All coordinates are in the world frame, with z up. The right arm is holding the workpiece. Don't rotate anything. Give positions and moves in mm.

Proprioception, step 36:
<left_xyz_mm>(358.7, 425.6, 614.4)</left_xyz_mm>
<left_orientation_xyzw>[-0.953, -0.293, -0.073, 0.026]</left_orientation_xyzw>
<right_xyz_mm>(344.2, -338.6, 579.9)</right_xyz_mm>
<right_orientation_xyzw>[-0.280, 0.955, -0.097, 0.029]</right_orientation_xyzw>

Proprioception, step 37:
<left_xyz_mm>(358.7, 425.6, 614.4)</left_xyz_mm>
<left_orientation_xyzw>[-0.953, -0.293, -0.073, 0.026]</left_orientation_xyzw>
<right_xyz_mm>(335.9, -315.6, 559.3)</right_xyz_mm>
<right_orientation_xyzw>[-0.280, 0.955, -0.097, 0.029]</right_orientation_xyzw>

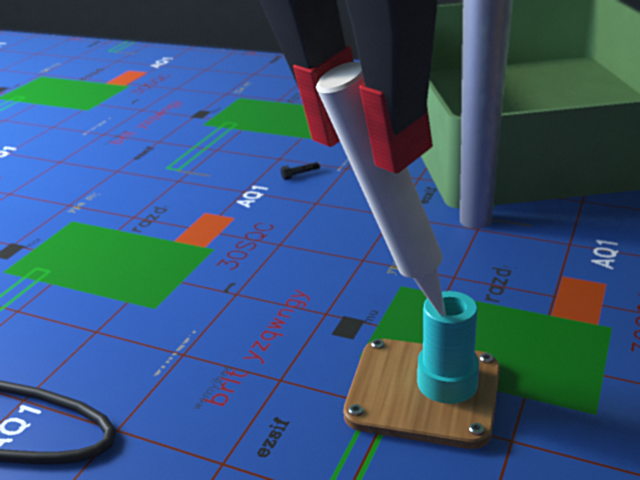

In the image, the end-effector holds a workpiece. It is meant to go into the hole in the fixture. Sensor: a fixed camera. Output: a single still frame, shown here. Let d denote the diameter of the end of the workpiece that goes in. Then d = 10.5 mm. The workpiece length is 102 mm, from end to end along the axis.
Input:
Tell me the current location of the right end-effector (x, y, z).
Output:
(335.9, -315.6, 559.3)

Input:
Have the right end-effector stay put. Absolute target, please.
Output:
(335.9, -315.6, 559.3)

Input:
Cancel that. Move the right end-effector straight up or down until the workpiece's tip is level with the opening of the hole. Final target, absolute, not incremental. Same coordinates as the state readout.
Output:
(335.9, -315.6, 558.8)
